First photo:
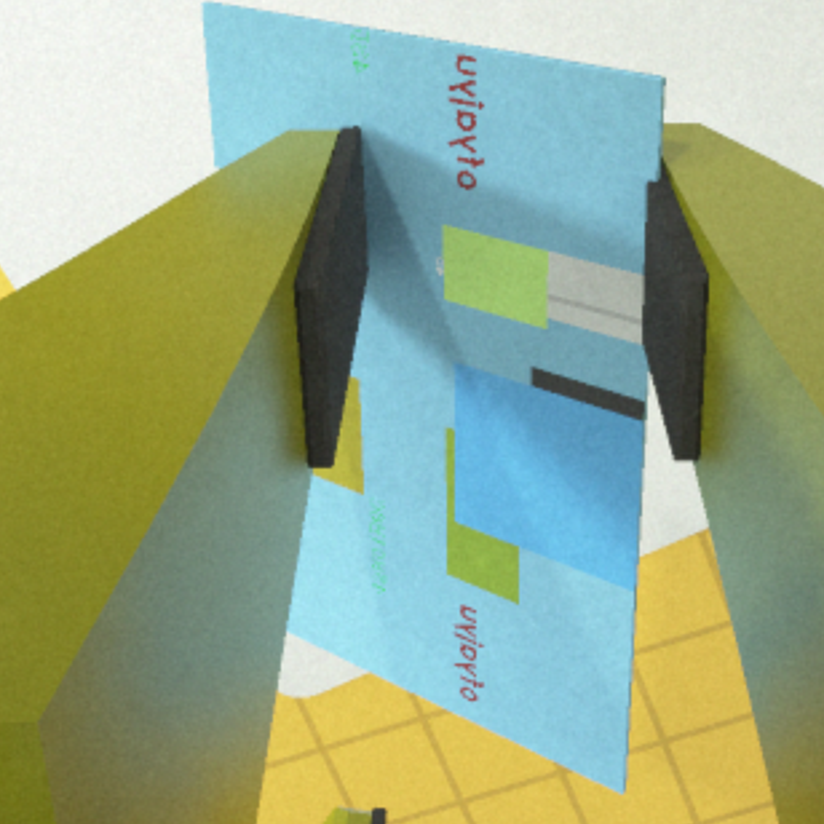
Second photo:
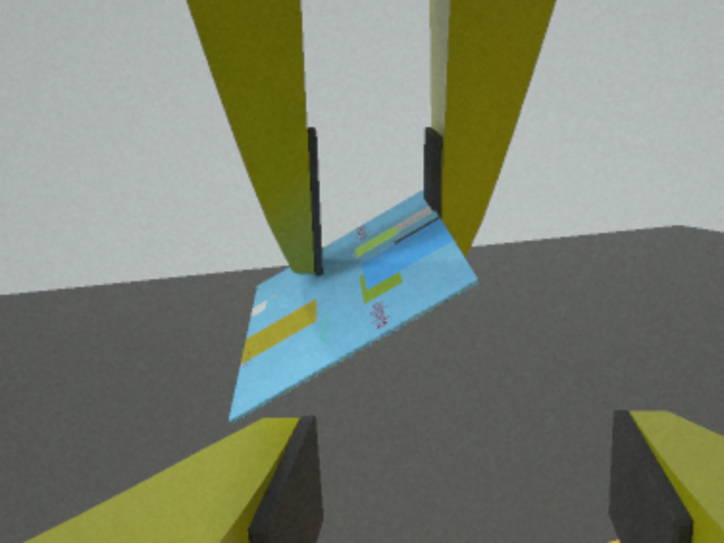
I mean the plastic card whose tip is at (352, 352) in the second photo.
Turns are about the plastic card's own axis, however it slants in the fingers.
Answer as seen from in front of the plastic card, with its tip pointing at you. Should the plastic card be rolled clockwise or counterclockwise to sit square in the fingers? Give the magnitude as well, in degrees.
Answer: clockwise, 30°
